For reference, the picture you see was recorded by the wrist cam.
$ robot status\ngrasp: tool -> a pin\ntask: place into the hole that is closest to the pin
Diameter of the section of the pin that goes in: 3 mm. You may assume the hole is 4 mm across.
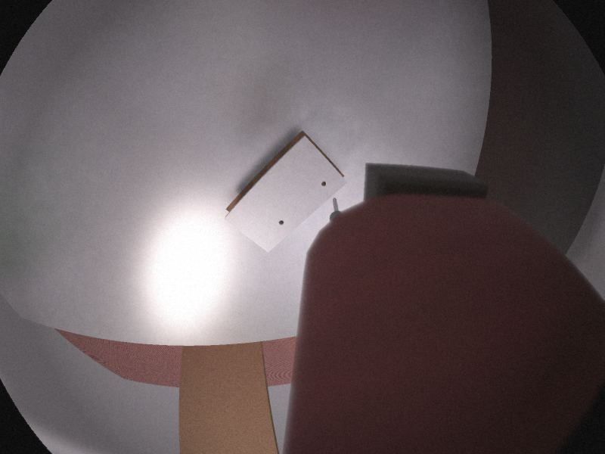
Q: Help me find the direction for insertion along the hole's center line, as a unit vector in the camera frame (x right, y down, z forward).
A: [-0.10, -0.49, 0.87]
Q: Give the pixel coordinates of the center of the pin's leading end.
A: [334, 197]
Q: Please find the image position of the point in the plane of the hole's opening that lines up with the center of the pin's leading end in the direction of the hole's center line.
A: [324, 183]
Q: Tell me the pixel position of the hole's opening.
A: [324, 183]
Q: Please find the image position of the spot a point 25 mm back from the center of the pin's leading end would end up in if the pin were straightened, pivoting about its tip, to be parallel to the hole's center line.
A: [343, 211]
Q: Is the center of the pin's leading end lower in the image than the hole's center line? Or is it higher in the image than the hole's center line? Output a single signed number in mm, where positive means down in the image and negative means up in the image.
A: -0.4
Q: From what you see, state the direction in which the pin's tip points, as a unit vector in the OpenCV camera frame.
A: [0.08, -0.49, 0.87]
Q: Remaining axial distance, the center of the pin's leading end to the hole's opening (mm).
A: Can't tell exactly at this size: about 32 to 52 mm. A closer look would settle it.
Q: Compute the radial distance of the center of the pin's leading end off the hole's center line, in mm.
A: 0.8 mm
